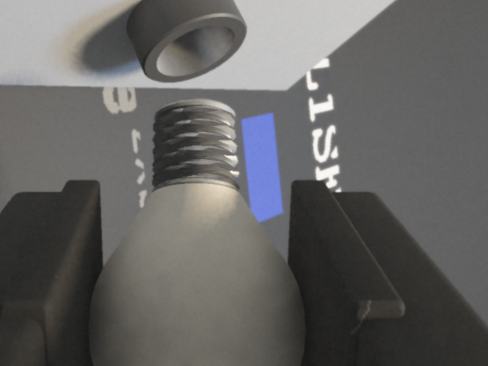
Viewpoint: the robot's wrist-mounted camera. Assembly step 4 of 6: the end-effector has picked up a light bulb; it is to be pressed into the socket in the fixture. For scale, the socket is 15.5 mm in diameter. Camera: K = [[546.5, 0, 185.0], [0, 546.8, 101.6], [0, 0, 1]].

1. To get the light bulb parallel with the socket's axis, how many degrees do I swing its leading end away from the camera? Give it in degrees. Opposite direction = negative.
-6
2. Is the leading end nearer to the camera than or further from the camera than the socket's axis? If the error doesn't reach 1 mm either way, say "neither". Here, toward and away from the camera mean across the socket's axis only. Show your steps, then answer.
Leading end at [194, 115], socket at [196, 52]
Gap along the axis ≈ 13.6 mm
Pushed straight in, it lands at [165, 49]
Its miss has a component of 14.5 px nearer to the camera
Scale that way ≈ 2.69 px/mm
Offset = 14.5 / 2.69 = 5.4 mm
So: nearer
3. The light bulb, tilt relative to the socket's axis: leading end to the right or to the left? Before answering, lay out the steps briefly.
Leading end at [194, 115]
30 mm back along its center line: [196, 307]
If it were straight, that would be at [272, 292]
The difference has a component of 74.5 px to the left
At about 6.98 px/mm, that's 74.5 / 6.98 = 10.7 mm
Its back end leans asin(10.7 / 30) = 21° that way, so its leading end points to the right
So: right
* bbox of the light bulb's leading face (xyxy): [154, 97, 235, 131]
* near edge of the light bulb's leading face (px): [186, 97]
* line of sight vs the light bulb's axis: 65 degrees
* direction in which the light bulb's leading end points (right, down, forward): [0.00, -0.89, 0.45]
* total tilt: 22 degrees
